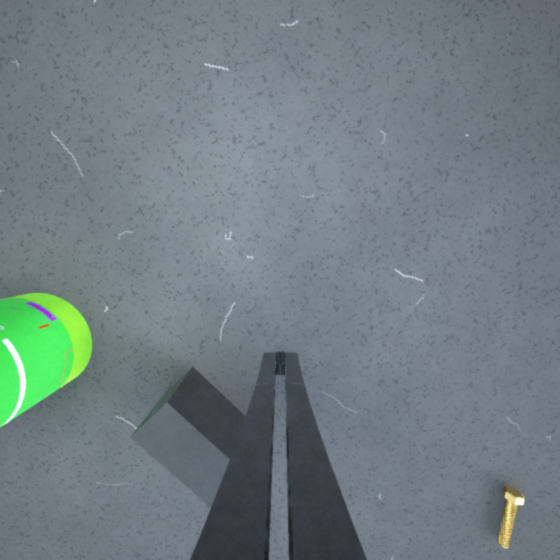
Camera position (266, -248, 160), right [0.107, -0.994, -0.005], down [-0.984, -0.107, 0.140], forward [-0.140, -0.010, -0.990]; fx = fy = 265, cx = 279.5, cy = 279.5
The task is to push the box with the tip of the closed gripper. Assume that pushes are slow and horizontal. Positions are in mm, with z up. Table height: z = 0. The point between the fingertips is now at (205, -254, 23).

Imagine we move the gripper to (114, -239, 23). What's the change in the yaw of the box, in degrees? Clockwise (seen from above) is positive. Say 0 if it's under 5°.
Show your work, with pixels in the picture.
The push goes from (280, 356) to (239, 500).
In the picture, it goes mostly down.
The center of mass is at (206, 435). Projected to the push's height, it's at (204, 440).
The push's line passes right of the center of mass.
Pushing down, right of the center of mass, turns it clockwise.
Answer: 37
